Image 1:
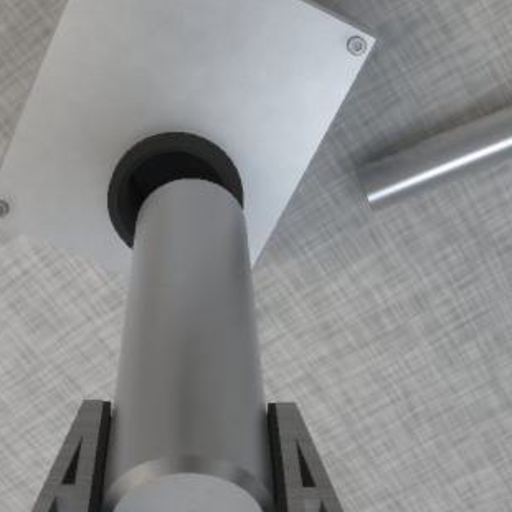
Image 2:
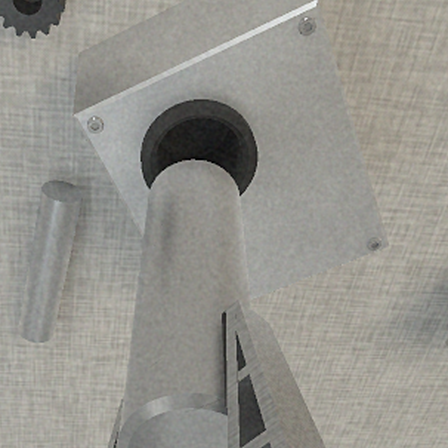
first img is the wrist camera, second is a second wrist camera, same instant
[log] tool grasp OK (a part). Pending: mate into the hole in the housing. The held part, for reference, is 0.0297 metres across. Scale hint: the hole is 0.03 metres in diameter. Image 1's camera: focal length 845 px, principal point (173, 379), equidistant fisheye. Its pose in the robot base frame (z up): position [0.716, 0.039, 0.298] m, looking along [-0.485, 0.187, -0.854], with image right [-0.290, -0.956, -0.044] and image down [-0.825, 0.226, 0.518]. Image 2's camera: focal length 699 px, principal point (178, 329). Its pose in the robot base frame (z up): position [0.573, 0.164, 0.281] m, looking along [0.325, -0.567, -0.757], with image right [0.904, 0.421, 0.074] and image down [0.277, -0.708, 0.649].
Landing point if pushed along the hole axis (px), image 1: (192, 203)
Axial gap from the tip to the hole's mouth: 19 mm
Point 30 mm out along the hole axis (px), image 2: (209, 208)
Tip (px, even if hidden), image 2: (194, 200)
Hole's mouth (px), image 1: (175, 202)

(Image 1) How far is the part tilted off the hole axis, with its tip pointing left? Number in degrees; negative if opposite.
2

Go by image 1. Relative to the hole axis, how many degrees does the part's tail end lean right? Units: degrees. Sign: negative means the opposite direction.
2
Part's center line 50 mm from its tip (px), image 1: (190, 328)
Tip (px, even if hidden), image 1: (191, 225)
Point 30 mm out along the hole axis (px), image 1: (170, 240)
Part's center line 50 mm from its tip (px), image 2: (193, 287)
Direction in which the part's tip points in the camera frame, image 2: [0.02, -0.61, 0.79]
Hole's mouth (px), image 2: (199, 162)
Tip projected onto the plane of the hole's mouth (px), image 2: (189, 172)

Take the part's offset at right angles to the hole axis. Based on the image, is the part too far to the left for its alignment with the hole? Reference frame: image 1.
No

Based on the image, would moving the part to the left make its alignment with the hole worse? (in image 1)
No
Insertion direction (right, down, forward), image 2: [-0.07, -0.65, 0.76]

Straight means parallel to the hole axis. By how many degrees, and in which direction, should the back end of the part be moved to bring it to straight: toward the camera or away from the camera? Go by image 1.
6°, toward the camera

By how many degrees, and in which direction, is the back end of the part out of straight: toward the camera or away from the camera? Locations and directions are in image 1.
6°, away from the camera
